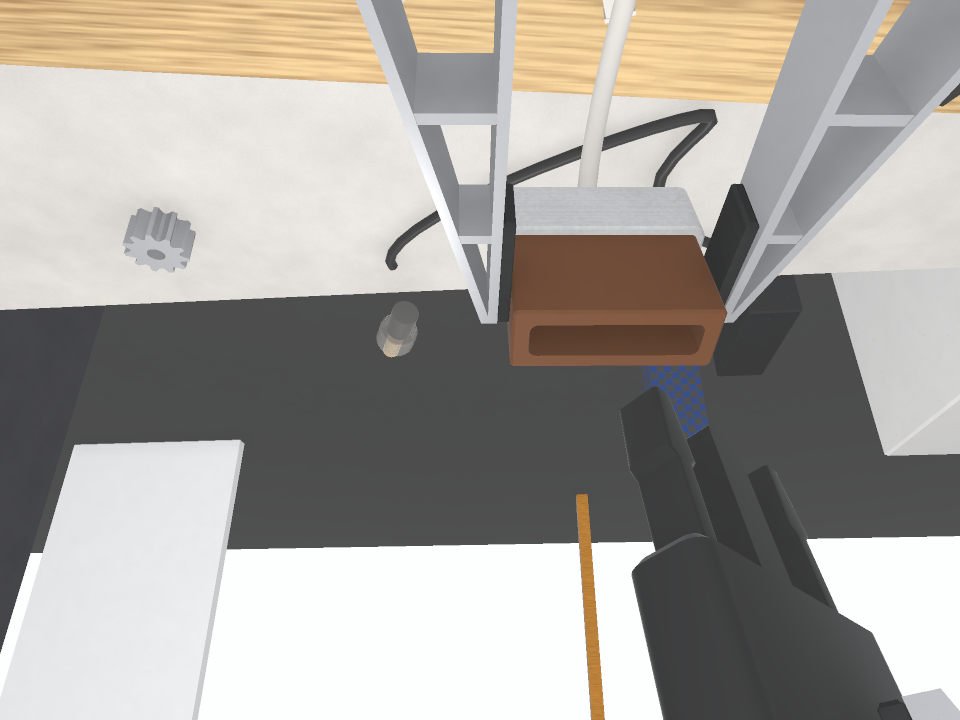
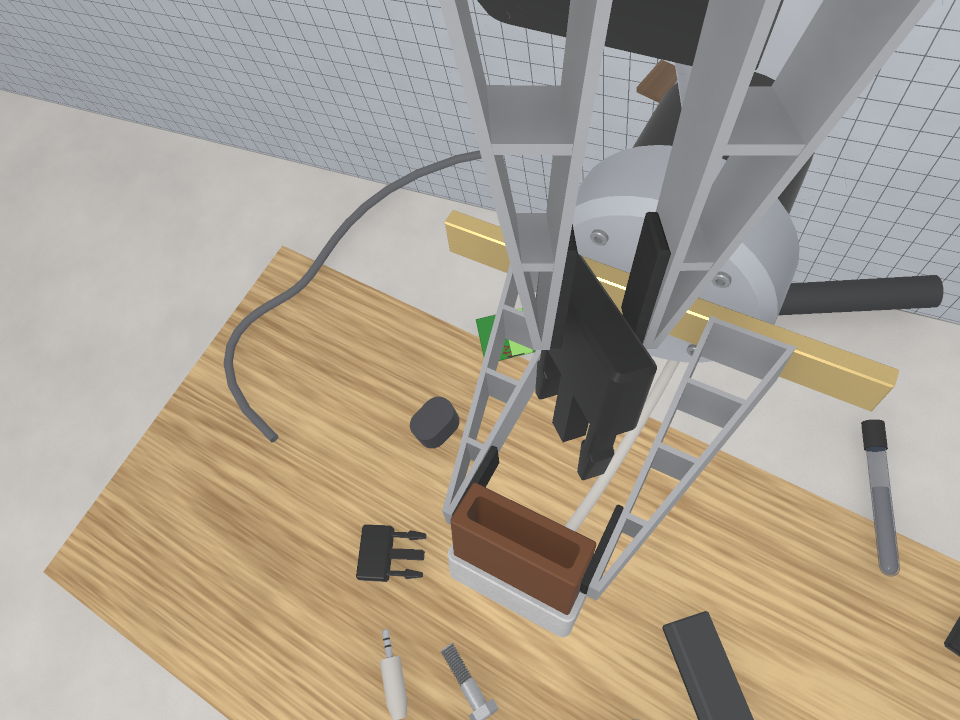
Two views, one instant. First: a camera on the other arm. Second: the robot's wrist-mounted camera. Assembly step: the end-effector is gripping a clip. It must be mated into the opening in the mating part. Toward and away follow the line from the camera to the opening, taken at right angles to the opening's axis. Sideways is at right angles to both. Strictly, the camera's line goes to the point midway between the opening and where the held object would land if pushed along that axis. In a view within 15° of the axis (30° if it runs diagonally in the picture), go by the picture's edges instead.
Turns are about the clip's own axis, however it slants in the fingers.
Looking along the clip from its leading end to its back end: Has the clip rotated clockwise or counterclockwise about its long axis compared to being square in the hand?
Clockwise

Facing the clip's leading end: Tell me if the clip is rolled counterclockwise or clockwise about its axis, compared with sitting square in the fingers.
Clockwise
